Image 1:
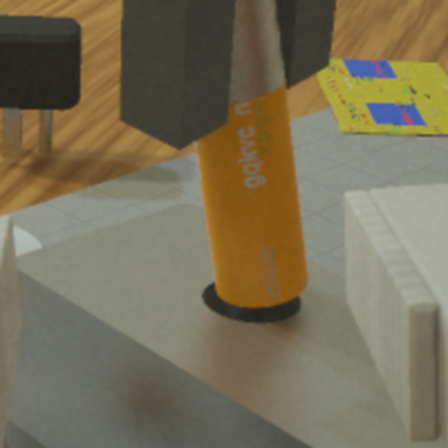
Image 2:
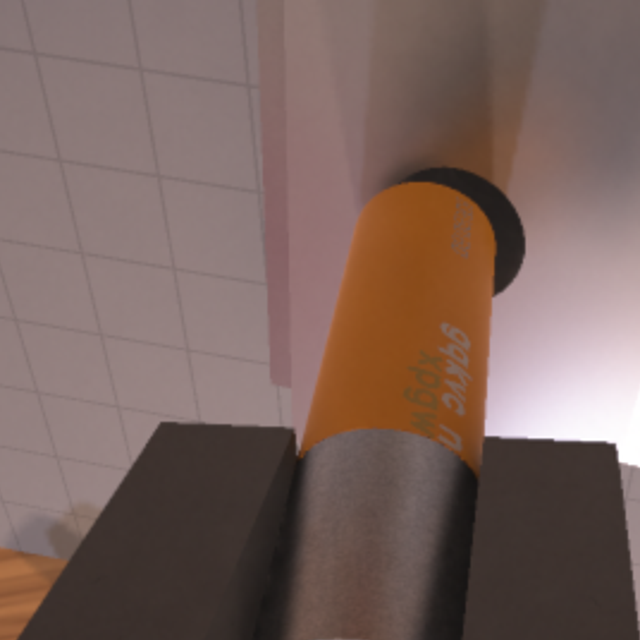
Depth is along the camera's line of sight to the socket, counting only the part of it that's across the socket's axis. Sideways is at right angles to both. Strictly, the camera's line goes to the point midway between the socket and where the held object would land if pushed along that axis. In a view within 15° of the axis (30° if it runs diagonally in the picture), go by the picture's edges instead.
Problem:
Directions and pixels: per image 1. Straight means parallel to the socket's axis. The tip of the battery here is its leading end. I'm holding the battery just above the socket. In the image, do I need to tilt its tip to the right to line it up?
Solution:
No
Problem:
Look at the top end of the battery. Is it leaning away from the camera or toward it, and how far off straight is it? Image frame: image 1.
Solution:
Toward the camera, 3 degrees
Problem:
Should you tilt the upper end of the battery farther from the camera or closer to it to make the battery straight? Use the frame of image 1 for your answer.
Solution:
farther
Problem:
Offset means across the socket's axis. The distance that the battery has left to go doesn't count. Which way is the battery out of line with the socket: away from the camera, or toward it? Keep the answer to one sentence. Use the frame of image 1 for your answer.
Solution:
It is out of line away from the camera.
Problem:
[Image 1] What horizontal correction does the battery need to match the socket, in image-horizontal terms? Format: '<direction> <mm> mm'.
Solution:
left 1.8 mm
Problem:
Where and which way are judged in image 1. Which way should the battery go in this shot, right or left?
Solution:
It should go left.
